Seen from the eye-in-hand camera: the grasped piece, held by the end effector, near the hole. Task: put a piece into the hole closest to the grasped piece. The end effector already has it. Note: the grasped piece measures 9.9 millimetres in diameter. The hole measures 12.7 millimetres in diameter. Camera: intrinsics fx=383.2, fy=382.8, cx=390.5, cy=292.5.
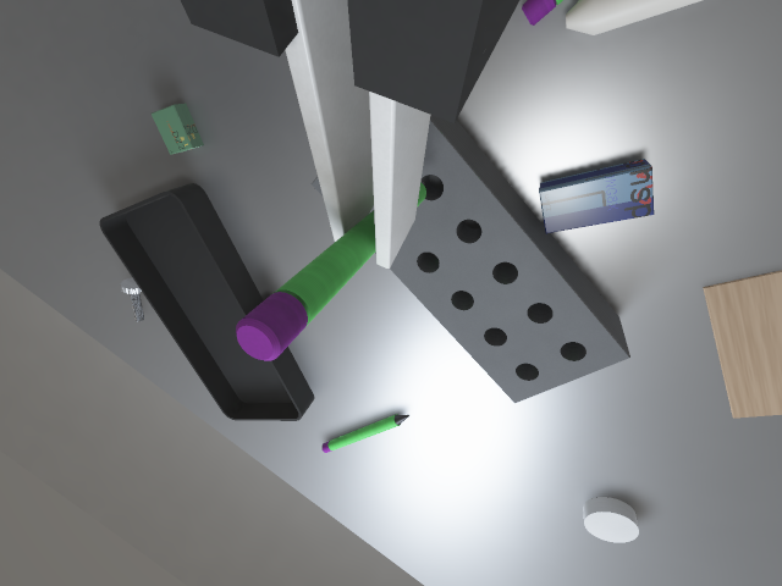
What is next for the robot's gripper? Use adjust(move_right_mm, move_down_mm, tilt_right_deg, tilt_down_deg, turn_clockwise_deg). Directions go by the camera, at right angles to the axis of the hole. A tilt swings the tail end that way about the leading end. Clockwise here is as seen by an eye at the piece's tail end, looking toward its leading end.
adjust(-1.1, 6.8, 0, 0, 0)

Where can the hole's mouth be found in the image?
[430, 187]

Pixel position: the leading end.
[424, 183]

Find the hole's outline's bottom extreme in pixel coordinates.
[430, 200]

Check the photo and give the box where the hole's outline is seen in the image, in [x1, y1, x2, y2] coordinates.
[418, 174, 443, 200]

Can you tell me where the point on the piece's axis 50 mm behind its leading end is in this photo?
[384, 220]

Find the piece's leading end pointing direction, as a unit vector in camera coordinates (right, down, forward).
[0.33, -0.48, 0.81]

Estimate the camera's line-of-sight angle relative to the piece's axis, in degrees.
21°

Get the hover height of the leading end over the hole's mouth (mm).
18.0 mm

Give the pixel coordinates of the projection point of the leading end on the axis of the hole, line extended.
[420, 198]

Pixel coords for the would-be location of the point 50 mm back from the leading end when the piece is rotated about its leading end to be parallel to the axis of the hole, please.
[384, 220]

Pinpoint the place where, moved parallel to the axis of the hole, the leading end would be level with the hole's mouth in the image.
[434, 173]
